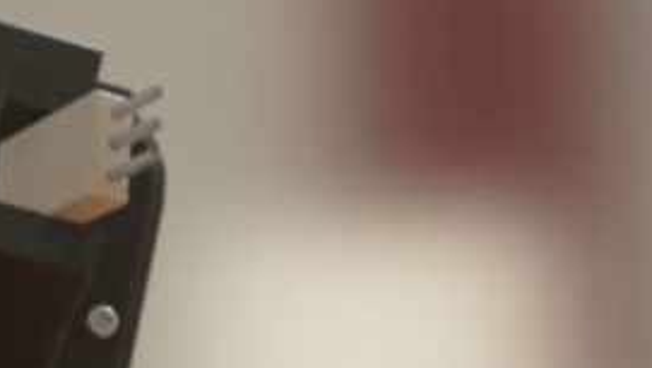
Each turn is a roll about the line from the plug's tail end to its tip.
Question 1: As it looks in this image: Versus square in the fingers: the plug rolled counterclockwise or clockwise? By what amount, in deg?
counterclockwise, 10°
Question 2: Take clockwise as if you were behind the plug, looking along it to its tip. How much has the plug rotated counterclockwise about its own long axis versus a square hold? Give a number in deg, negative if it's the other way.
-10
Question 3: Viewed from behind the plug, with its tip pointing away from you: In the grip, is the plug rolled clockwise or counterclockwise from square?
clockwise
